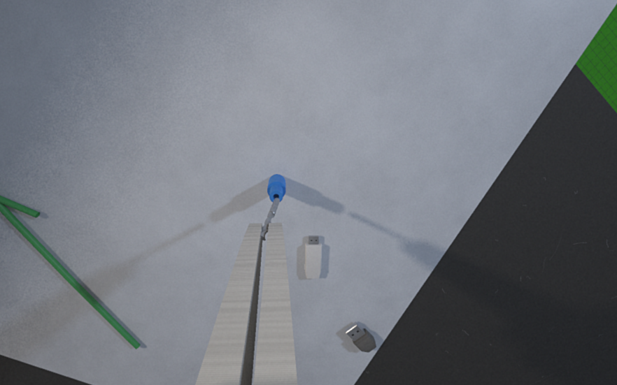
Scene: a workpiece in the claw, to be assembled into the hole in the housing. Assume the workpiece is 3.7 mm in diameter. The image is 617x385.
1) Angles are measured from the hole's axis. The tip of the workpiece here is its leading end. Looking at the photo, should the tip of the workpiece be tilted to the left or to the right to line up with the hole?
To the left.

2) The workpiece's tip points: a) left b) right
b
